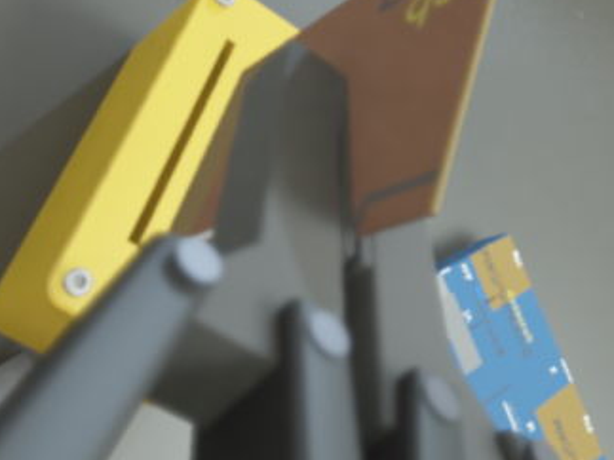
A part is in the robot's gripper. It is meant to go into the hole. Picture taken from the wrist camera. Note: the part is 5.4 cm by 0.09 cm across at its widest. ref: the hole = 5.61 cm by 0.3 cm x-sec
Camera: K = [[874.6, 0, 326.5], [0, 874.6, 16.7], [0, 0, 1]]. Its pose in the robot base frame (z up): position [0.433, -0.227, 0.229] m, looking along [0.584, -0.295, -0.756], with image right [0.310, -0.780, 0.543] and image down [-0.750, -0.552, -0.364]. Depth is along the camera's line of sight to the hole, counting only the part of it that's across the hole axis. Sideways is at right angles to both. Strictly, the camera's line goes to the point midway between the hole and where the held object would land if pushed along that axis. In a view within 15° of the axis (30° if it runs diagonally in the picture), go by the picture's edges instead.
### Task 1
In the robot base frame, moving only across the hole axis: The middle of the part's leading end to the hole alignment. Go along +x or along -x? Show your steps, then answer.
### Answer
Move down in the image ≈ -8.9 mm, along [-0.53, -0.85, 0.00]
Move farther from the camera ≈ 14.8 mm, along [0.85, -0.53, 0.00]
x: -8.9 × -0.53 + 14.8 × 0.85 = 17.3 mm
Answer: +x

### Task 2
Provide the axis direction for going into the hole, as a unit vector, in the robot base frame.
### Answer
[0.00, 0.00, -1.00]

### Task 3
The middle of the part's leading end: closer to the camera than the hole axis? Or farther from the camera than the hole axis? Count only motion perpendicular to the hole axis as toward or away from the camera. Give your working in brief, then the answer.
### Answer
Leading end at (193, 177), hole at (186, 134)
Gap along the axis ≈ 20.7 mm
Pushed straight in, it lands at (153, 199)
Its miss has a component of 60.6 px closer to the camera
Scale that way ≈ 4.08 px/mm
Offset = 60.6 / 4.08 = 14.9 mm
Answer: closer

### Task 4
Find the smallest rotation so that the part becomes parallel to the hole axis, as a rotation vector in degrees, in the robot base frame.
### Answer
[0, 0, 0]

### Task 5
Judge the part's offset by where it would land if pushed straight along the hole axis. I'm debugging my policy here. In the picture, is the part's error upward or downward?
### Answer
Downward

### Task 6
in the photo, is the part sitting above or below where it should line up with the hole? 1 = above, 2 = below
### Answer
2

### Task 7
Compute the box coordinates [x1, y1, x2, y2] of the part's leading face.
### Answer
[135, 75, 242, 298]

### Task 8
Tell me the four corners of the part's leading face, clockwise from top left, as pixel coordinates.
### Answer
(238, 75), (242, 77), (139, 298), (135, 296)

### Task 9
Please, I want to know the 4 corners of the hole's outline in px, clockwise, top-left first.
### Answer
(226, 37), (236, 43), (138, 247), (126, 240)

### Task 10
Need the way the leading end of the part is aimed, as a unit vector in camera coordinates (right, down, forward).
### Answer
[-0.54, 0.36, 0.76]

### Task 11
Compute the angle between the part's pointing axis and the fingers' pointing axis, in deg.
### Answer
60°

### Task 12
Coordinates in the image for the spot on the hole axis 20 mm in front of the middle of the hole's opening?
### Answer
(225, 109)

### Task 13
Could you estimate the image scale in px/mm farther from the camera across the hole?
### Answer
3.9

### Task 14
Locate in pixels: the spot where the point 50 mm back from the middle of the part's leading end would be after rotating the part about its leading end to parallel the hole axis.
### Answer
(329, 106)

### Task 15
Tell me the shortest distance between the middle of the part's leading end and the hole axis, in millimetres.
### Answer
17.3 mm
